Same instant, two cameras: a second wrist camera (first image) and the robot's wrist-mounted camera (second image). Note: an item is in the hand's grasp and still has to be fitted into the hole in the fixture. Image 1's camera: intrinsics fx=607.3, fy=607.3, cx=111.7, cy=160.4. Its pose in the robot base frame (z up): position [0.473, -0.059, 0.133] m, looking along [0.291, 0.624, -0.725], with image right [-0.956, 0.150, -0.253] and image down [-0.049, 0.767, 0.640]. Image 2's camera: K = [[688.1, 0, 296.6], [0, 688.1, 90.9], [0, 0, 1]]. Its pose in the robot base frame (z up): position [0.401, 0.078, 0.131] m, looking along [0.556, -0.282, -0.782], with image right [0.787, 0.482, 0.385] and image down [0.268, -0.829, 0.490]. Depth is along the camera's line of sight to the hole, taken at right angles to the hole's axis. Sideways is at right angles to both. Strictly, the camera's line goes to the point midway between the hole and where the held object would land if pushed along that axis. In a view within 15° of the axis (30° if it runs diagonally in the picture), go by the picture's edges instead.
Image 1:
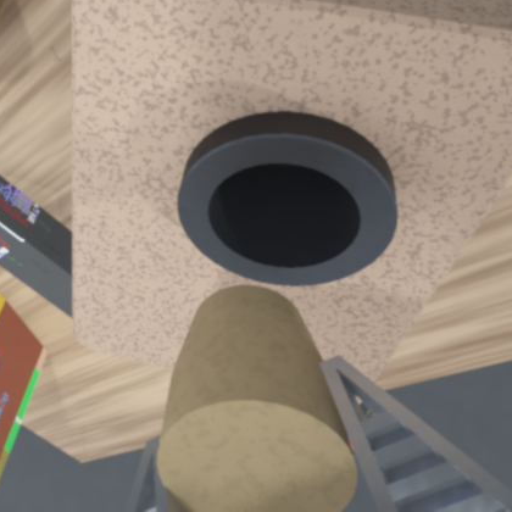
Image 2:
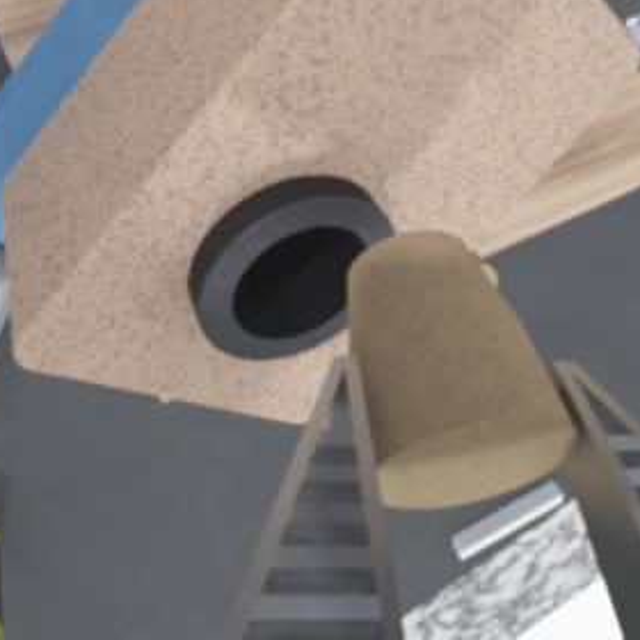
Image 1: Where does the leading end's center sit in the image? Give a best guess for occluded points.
(247, 329)
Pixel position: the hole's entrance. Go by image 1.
(281, 219)
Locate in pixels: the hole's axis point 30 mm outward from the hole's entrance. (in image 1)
(270, 375)
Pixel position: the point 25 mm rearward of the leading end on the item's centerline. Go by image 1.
(253, 450)
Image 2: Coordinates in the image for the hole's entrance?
(303, 284)
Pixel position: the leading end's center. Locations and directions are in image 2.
(408, 269)
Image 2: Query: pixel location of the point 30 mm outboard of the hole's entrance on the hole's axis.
(390, 442)
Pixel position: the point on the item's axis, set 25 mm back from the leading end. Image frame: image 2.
(463, 436)
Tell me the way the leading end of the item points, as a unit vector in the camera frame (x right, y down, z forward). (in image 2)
[-0.16, -0.65, 0.75]
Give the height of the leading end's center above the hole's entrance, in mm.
12.3 mm
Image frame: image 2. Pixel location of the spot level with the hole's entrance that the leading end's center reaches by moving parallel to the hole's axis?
(370, 218)
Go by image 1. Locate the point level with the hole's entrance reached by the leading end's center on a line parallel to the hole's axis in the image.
(253, 274)
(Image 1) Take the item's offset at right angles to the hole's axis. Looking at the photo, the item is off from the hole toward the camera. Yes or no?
No
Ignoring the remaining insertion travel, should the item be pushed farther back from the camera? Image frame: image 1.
No.
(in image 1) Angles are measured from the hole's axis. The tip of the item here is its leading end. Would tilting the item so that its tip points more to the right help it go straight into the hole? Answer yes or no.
yes
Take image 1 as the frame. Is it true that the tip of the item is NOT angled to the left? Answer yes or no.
no
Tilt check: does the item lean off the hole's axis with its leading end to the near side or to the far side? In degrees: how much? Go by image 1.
far side, 14.9 degrees
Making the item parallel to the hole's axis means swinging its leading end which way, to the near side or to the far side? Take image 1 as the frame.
near side
